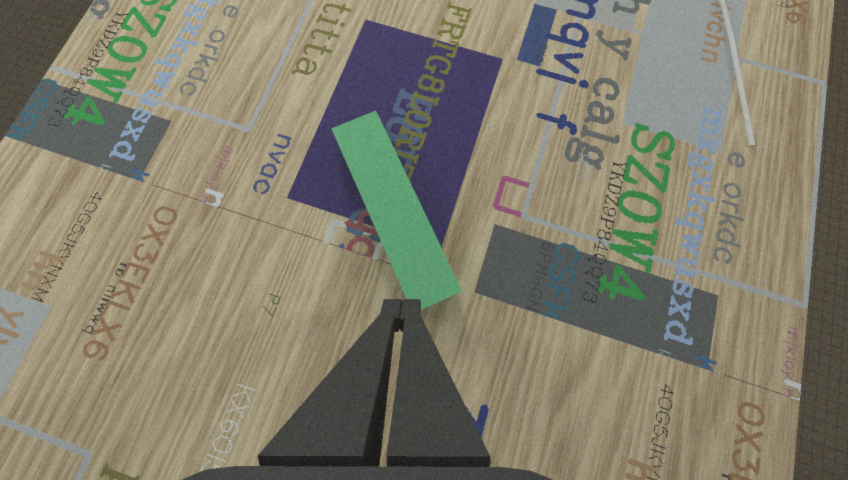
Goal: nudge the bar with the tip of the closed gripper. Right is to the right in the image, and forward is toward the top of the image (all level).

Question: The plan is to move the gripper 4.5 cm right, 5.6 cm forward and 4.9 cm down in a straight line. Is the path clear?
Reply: No
